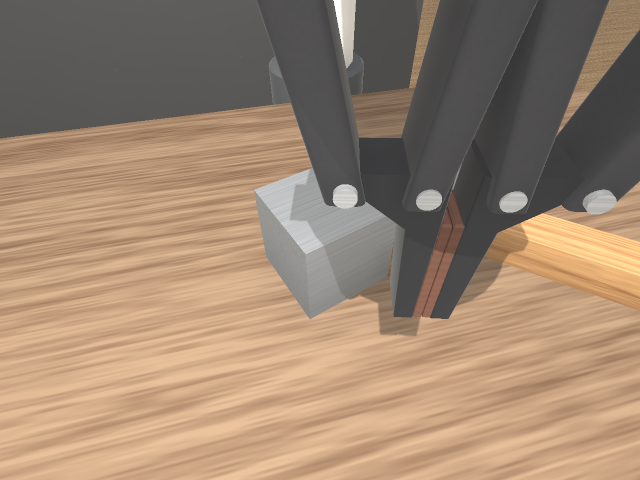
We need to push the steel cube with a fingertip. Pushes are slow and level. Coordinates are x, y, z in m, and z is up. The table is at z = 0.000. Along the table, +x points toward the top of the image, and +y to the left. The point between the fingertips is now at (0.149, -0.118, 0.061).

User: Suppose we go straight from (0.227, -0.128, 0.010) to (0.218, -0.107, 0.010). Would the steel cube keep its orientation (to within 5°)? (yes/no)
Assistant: yes
